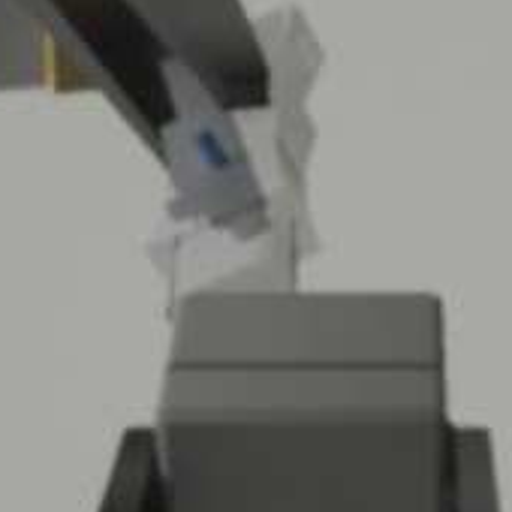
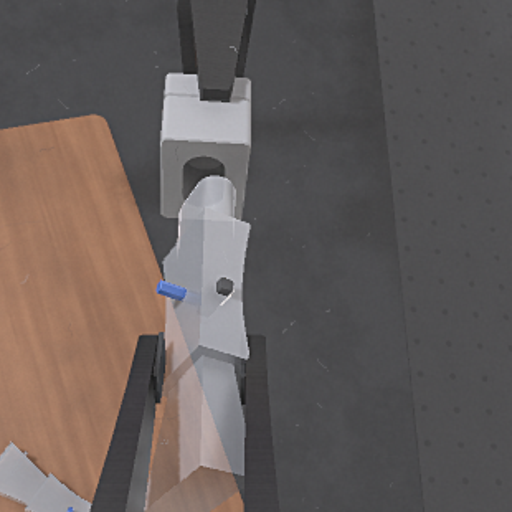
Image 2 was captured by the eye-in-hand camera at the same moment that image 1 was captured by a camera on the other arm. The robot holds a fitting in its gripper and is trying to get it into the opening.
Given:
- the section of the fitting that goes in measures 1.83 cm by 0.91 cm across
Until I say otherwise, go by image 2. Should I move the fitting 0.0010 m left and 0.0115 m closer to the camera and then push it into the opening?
Not yet. That move goes the wrong way. Tilt the fitting's tail end 3 degrees farther from the camera, pivoting on its tip. Turn it 25 degrees counterclockwise, as seen from its tail end. Move the fitting 0.0010 m left and 0.0115 m farther from the camera. Then push it straight in.
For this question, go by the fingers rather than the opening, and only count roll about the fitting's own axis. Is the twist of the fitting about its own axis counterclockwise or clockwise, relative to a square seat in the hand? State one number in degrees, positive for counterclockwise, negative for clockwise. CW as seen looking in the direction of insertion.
-30
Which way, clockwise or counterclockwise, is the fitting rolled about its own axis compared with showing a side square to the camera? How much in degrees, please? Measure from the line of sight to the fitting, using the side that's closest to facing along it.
26 degrees clockwise
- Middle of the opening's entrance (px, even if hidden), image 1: (313, 367)
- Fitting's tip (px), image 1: (230, 305)
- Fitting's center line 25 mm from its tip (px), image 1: (235, 209)
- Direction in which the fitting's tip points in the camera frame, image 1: [0.06, 0.60, -0.80]
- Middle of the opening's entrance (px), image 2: (203, 183)
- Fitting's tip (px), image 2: (207, 199)
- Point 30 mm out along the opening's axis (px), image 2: (199, 277)
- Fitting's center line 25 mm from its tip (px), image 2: (203, 282)
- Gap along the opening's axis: 0.0151 m
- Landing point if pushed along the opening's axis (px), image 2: (208, 152)
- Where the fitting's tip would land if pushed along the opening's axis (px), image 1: (220, 373)
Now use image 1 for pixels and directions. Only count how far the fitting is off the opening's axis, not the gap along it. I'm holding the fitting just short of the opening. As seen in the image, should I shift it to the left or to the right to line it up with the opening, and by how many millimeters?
To the right, 11.3 mm
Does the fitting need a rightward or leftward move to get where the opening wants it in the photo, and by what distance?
Rightward, 11.3 mm
